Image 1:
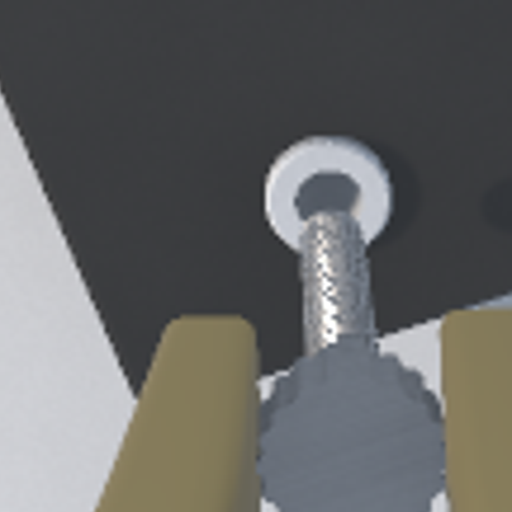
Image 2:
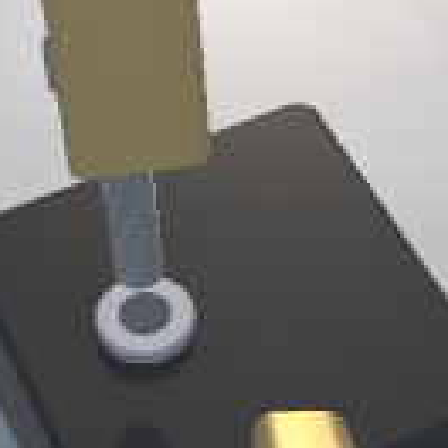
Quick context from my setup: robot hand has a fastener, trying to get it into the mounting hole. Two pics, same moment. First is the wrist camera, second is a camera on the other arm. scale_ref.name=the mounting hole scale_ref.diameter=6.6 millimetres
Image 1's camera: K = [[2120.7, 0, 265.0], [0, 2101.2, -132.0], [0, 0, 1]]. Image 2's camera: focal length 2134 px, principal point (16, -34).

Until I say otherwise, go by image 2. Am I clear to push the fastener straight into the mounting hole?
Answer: Yes. It's lined up and straight, so guide it straight in.
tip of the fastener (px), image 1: (331, 237)
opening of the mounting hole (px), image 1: (329, 202)
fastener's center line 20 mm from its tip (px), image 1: (341, 341)
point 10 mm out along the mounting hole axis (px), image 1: (334, 247)
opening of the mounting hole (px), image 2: (144, 313)
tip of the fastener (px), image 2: (139, 271)
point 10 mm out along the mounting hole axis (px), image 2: (138, 261)
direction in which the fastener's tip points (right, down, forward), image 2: [0.12, 0.73, 0.67]
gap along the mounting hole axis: 8 mm
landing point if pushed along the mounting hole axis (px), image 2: (144, 312)
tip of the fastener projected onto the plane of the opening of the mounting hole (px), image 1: (327, 202)
